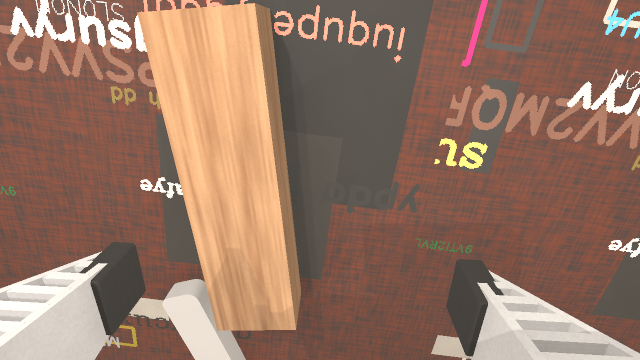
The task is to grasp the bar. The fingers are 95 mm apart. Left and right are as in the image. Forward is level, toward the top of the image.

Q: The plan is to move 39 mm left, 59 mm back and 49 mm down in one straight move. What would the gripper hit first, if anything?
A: Nothing
